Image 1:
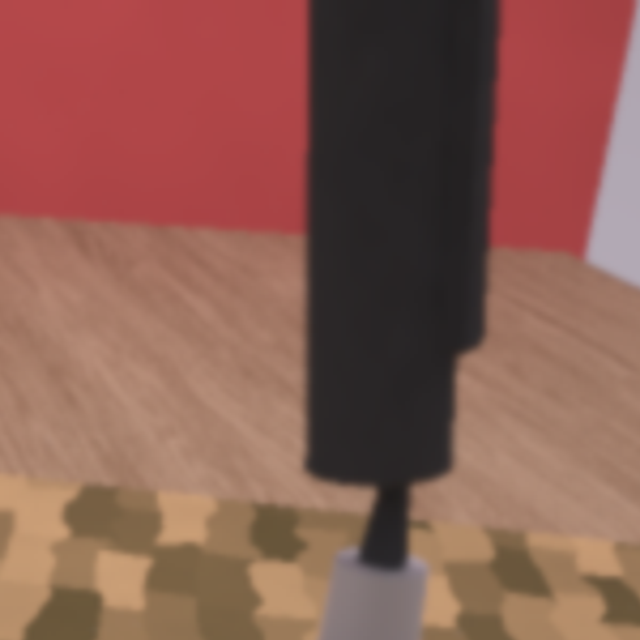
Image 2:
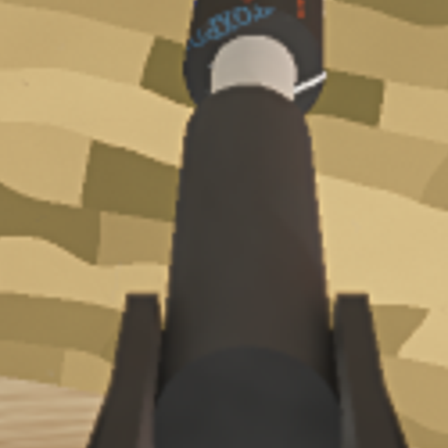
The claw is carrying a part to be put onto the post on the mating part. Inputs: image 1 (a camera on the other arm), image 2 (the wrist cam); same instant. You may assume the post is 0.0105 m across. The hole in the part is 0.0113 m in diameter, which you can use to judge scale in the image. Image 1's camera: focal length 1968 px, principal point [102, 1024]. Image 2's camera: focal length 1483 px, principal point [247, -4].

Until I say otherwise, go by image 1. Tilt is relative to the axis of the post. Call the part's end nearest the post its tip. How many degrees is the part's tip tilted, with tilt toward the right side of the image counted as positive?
8°
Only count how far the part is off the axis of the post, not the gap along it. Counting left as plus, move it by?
-1.8 mm
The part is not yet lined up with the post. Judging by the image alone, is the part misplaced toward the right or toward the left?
Toward the left
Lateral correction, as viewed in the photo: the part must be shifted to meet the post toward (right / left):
Right
